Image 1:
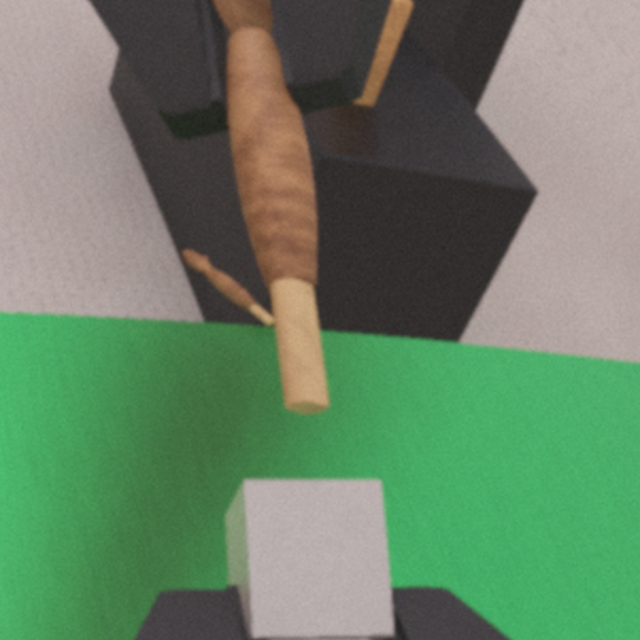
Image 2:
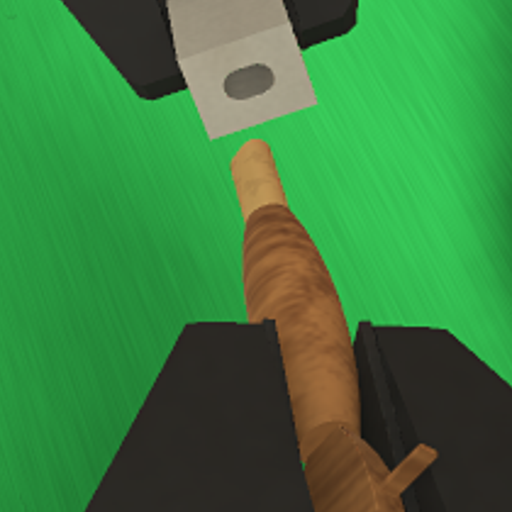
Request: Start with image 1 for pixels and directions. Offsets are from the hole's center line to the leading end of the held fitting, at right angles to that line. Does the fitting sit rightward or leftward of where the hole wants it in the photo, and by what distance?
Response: Rightward, 1.2 mm
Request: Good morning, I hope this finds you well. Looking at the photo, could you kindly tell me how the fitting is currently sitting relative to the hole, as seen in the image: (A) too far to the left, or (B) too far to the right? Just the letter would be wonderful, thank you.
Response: B
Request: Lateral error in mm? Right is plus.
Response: 1.2 mm
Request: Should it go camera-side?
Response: Yes.
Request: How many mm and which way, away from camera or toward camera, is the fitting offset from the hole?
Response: 2.5 mm away from the camera.
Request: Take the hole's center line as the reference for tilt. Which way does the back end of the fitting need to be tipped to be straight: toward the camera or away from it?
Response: The back end needs to be tipped away from the camera.
